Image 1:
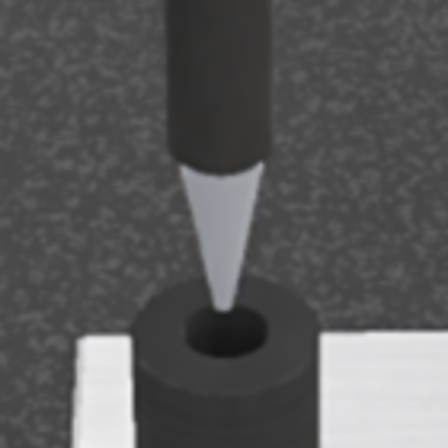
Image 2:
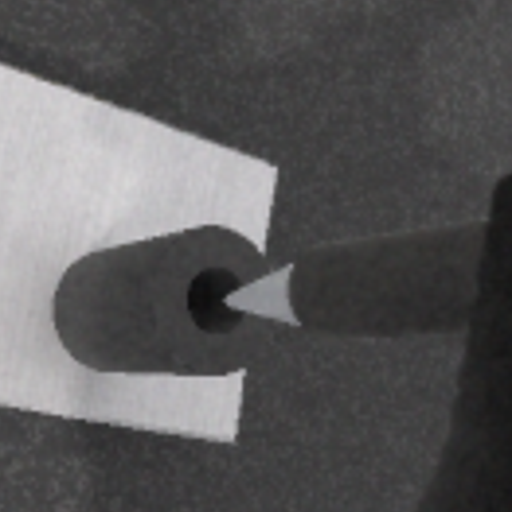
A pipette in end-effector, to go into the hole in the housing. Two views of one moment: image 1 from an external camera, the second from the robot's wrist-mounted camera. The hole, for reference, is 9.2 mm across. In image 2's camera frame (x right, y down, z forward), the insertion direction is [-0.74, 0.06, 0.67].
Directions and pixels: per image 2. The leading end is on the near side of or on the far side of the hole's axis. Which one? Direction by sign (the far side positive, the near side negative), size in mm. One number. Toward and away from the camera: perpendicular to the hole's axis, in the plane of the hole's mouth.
0.0
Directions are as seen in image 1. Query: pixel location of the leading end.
[223, 304]
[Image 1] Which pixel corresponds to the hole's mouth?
[225, 330]
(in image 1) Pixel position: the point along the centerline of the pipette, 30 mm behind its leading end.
[220, 61]
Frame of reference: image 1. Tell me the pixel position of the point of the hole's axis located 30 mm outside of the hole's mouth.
[222, 90]
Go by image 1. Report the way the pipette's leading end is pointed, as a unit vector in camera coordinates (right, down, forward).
[0.01, 0.84, 0.55]
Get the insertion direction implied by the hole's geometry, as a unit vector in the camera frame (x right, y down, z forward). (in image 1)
[0.01, 0.84, 0.55]
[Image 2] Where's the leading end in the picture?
[231, 300]
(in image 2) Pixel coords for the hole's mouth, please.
[217, 300]
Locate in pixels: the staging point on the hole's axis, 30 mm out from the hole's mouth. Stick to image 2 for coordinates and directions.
[362, 286]
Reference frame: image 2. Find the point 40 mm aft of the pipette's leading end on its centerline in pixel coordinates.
[454, 279]
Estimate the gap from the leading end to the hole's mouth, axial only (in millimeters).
3.5 mm
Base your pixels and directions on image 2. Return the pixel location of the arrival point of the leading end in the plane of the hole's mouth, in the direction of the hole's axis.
[217, 301]
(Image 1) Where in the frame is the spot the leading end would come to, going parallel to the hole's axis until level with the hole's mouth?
[223, 331]
